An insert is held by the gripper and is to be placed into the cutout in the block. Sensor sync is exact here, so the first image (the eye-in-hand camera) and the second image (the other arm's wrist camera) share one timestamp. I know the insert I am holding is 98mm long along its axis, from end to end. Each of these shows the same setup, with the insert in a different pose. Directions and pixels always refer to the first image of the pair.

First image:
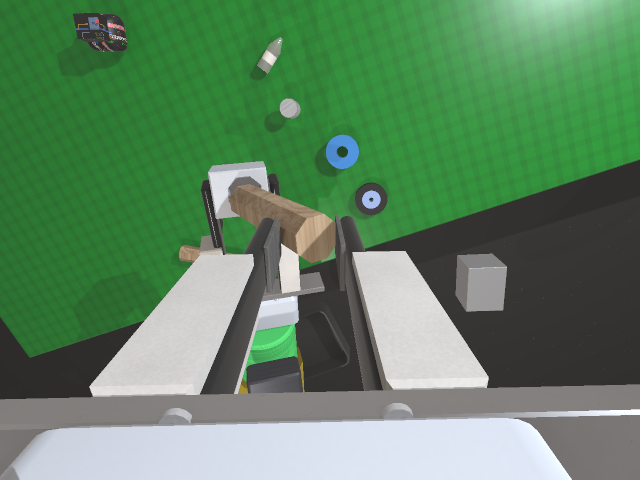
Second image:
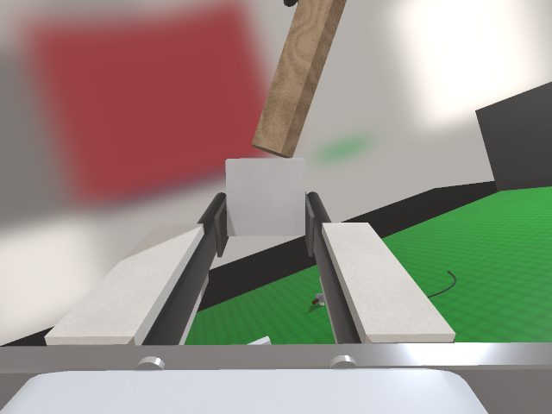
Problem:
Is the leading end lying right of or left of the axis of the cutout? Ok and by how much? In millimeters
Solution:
0 mm
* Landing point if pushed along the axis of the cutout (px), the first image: (245, 199)
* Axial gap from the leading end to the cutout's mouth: 4 mm

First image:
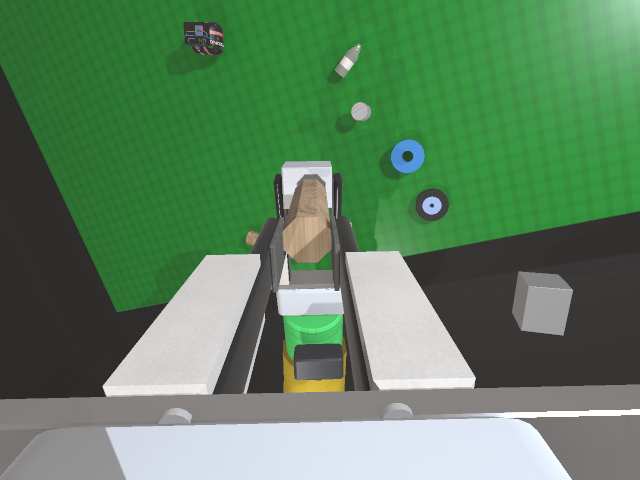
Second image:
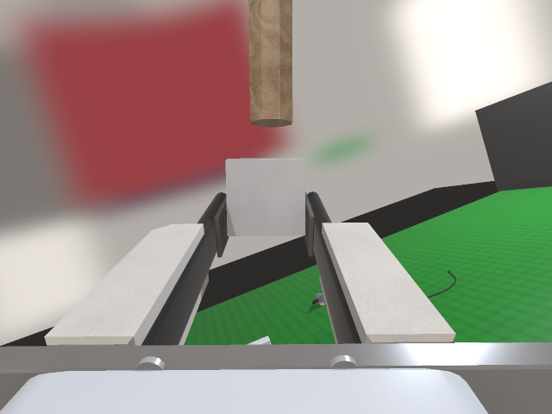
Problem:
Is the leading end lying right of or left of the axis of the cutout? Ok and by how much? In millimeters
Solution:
0 mm
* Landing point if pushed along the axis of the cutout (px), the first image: (311, 189)
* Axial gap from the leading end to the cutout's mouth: 20 mm

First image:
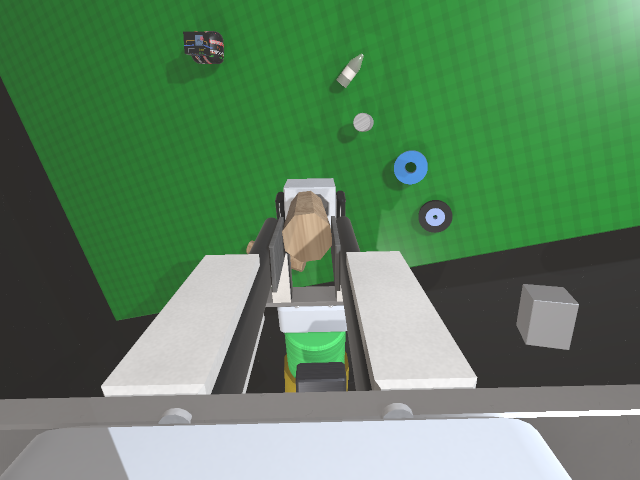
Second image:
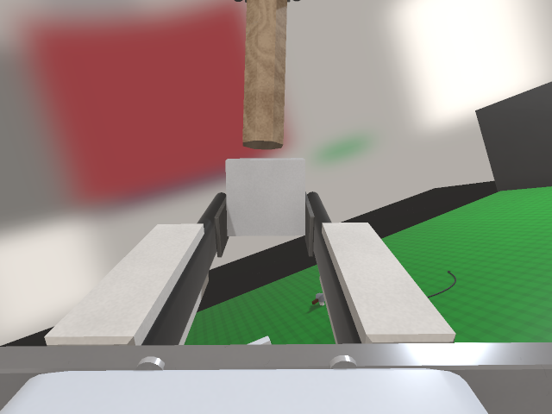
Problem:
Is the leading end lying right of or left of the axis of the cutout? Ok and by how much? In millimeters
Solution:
Left, 5 mm
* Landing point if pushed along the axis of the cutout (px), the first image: (306, 203)
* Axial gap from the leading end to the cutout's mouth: 9 mm

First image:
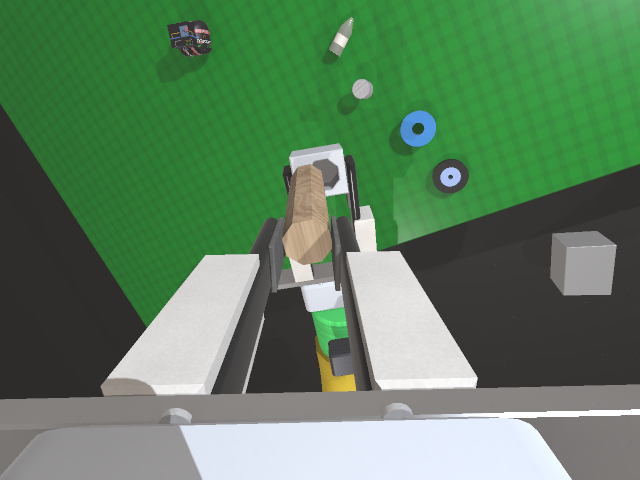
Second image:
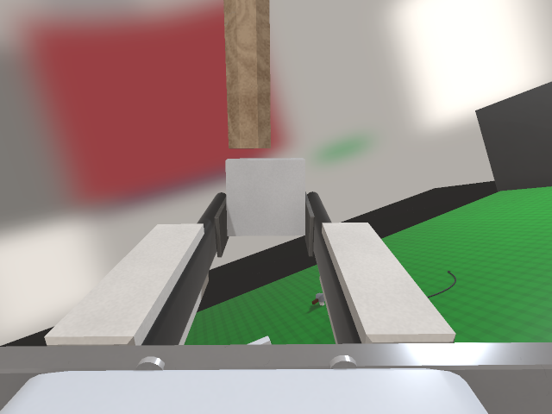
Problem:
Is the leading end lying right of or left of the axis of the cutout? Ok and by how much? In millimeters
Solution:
Left, 12 mm
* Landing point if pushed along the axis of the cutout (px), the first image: (307, 178)
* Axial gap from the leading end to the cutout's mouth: 6 mm

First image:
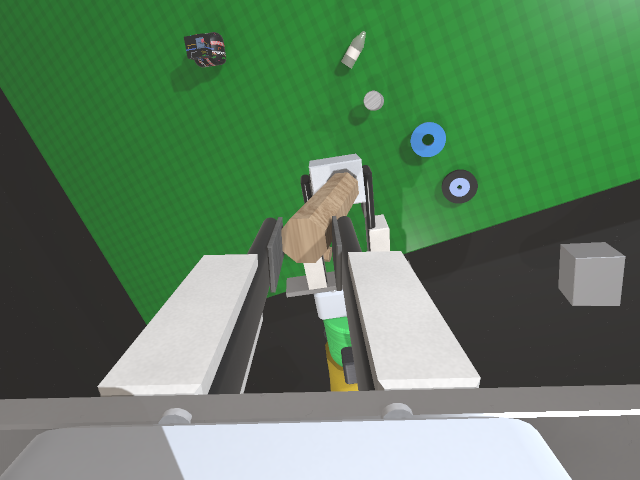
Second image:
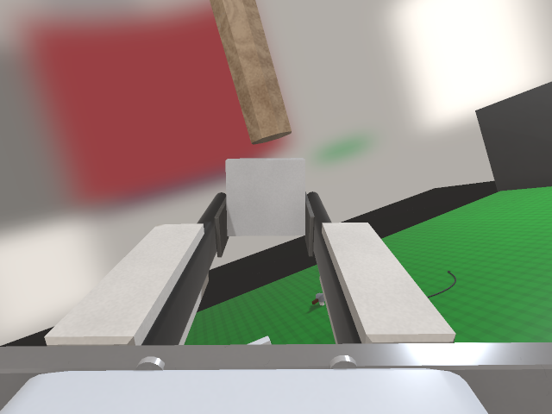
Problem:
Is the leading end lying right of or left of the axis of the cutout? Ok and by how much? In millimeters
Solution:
0 mm
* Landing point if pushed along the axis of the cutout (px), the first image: (341, 185)
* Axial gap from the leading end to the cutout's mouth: 12 mm

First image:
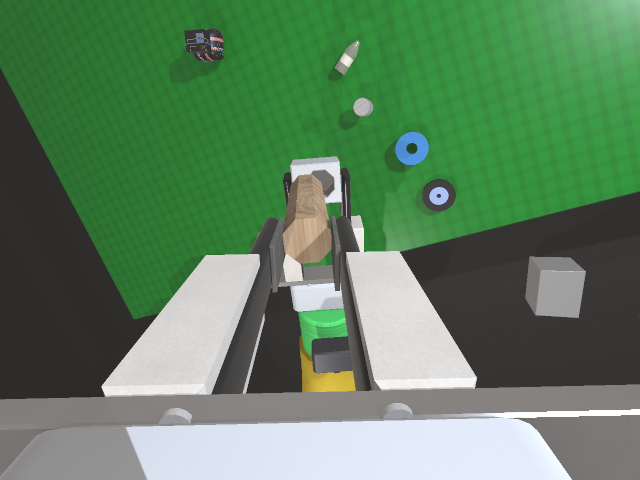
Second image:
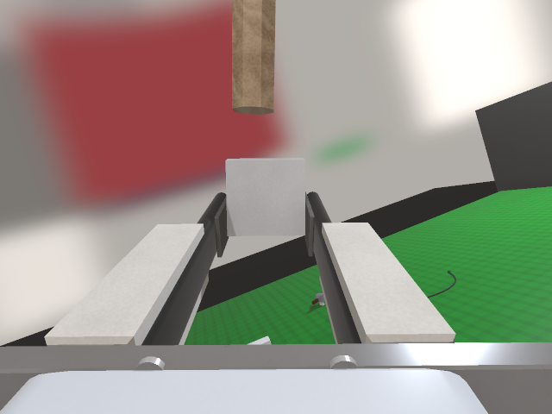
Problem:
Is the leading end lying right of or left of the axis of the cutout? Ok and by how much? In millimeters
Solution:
Left, 10 mm
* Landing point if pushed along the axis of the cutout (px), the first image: (307, 182)
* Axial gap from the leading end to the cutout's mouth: 27 mm
